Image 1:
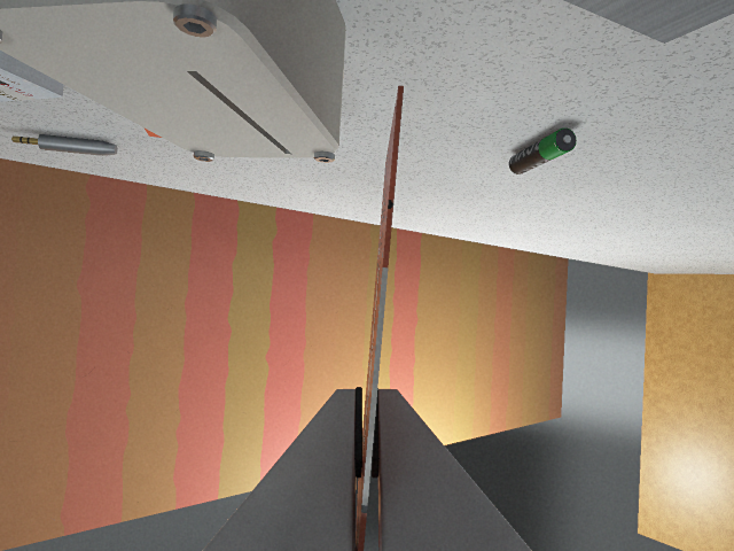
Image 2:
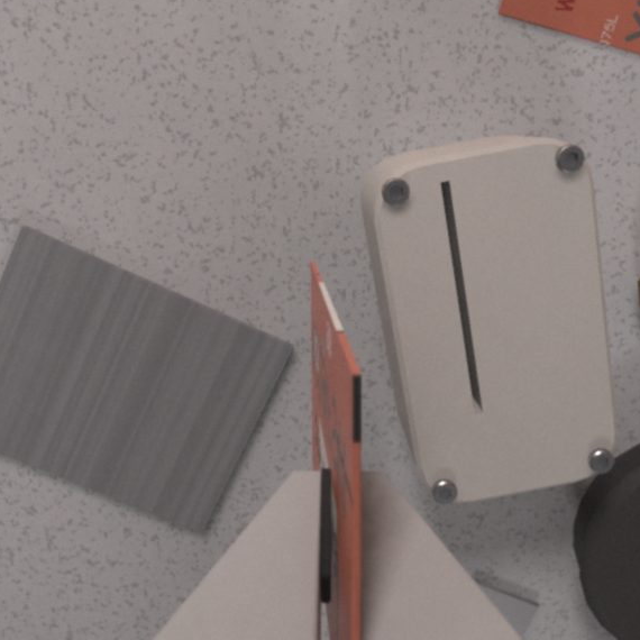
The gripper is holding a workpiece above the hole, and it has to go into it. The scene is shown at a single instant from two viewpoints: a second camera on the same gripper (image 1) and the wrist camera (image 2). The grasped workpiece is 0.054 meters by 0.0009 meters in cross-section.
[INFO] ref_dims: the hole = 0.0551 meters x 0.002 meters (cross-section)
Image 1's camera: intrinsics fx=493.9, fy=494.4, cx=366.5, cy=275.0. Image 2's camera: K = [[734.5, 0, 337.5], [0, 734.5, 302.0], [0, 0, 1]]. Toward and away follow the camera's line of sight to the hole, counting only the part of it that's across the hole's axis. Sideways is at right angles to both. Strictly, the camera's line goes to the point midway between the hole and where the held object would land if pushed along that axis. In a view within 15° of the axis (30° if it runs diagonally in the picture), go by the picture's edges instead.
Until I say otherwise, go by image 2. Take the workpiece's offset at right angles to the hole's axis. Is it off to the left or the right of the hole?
left
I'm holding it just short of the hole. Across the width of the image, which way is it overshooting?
To the left.
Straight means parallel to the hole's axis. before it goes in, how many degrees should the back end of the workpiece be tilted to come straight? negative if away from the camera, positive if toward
-2°
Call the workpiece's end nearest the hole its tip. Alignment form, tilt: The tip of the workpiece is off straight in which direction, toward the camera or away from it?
The tip is off straight by 2° away from the camera.
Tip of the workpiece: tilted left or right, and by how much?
Left by 3°
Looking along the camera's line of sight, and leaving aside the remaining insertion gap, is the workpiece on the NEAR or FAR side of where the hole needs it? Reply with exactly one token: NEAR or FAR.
FAR
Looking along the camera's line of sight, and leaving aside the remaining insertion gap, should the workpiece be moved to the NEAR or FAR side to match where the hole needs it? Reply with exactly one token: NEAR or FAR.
NEAR
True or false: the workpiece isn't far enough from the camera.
False
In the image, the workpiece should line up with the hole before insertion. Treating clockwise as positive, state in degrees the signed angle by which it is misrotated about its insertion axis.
+11°
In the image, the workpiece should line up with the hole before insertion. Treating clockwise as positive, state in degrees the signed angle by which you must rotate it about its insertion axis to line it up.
-11°
